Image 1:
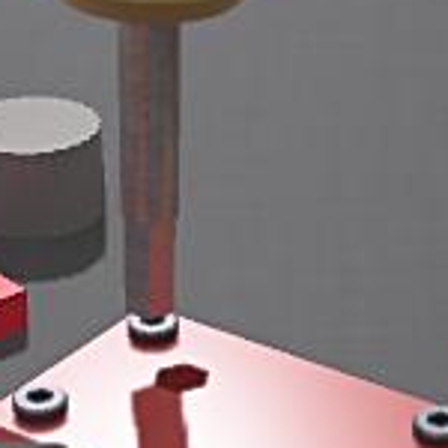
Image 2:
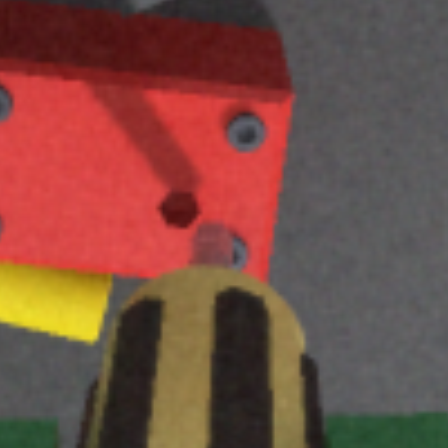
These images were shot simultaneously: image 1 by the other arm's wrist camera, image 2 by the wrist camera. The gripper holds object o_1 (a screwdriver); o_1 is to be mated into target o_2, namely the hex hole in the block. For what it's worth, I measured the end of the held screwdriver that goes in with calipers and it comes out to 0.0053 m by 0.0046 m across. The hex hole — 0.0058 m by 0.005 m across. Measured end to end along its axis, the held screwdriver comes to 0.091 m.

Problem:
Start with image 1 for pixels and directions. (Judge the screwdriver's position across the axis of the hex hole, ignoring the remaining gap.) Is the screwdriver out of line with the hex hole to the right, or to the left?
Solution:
left
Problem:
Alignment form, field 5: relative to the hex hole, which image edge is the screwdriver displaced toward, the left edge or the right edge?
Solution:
Left edge
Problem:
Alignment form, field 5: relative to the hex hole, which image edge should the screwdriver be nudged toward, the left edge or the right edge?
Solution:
Right edge
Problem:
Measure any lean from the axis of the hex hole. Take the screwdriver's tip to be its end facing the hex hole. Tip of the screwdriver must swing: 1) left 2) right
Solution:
2
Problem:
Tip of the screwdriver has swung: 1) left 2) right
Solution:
1
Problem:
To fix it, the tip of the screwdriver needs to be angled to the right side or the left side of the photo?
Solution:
It needs to be angled to the right side.
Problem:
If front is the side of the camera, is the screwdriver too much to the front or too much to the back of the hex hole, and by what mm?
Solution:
Too much to the back, 3.7 mm.
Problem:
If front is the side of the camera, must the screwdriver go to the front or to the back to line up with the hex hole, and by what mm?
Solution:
To the front, 3.7 mm.
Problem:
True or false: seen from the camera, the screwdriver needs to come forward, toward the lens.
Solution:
True
